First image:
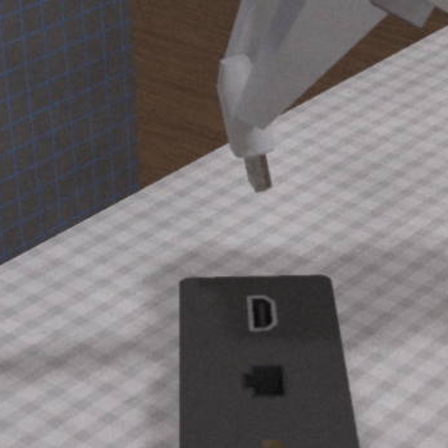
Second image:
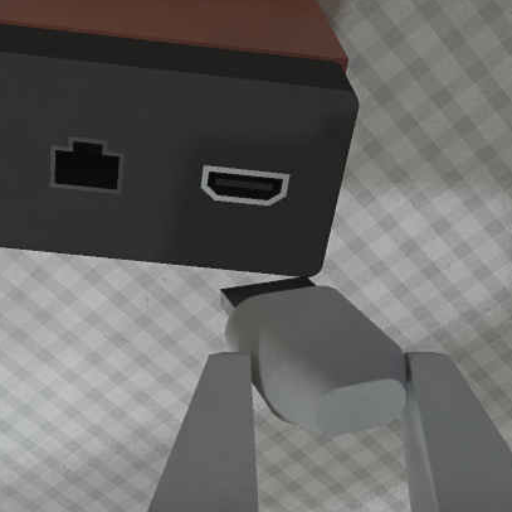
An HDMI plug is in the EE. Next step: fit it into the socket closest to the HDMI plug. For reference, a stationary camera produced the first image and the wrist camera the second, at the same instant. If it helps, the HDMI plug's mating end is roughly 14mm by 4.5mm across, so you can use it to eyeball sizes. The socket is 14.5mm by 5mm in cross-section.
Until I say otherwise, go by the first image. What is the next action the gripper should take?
Tilt the HDMI plug's rear end 12 deg right and 15 deg towards the camera, pivoting on its tip. Turn it 6 deg clockwise, as seen from its rear end. Move the HDMI plug 0.9 mm towards the camera. Then guide it straight in.
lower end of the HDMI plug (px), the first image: (261, 185)
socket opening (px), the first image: (262, 312)
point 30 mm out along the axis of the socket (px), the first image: (262, 211)
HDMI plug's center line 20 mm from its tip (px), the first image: (244, 105)
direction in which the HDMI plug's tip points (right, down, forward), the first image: [0.20, 0.92, 0.34]
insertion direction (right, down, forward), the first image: [-0.01, 0.81, 0.58]
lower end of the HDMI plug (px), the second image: (263, 295)
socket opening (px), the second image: (244, 186)
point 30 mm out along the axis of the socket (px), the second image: (254, 272)
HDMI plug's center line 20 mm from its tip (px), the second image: (319, 359)
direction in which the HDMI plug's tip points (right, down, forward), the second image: [-0.28, -0.30, 0.91]
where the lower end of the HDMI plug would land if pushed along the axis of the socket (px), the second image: (249, 185)
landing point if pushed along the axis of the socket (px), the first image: (260, 311)
